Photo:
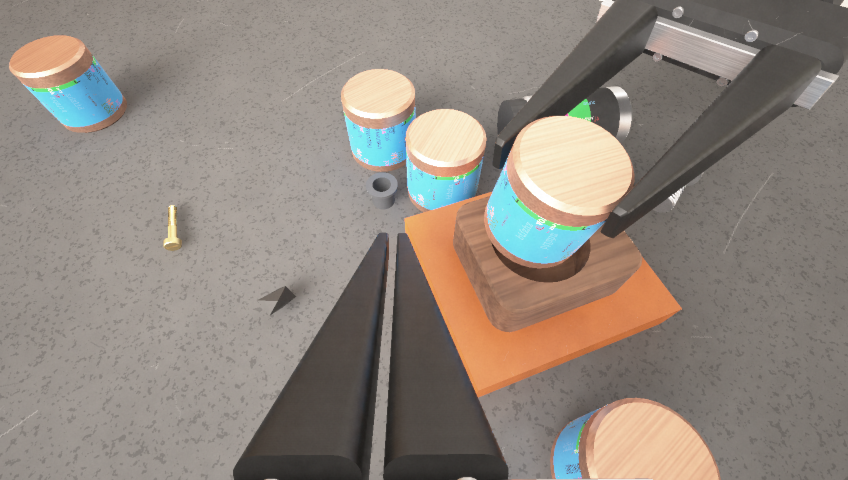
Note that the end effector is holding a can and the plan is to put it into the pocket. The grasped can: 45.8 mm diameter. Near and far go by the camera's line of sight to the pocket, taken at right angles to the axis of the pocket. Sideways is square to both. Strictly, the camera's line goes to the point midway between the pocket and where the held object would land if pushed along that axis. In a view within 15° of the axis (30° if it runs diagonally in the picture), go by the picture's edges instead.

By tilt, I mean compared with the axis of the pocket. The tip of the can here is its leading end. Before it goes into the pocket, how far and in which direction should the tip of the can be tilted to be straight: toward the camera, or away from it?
2° toward the camera
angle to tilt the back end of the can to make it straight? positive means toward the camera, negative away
-2°
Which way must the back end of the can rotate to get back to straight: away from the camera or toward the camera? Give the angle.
Away from the camera, 2°
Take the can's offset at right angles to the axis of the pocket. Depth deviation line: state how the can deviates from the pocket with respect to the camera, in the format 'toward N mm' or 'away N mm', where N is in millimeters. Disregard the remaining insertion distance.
away 1.4 mm
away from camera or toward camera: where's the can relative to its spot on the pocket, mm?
away from camera, 1.4 mm
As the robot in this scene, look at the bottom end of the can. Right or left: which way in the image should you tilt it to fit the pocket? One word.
right
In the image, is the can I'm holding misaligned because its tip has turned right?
No
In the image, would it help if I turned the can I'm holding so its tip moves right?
Yes
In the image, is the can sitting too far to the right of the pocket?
No
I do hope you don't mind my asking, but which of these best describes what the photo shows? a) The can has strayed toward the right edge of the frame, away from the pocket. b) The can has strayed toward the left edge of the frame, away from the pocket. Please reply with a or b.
b
